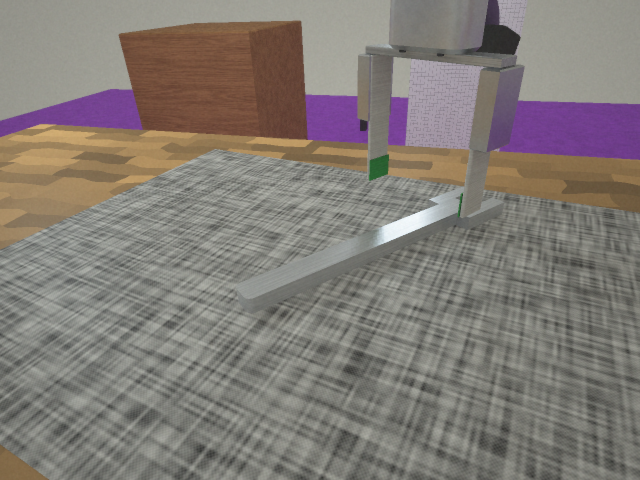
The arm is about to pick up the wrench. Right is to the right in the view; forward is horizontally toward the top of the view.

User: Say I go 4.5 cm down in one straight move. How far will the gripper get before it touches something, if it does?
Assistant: About 3.9 cm
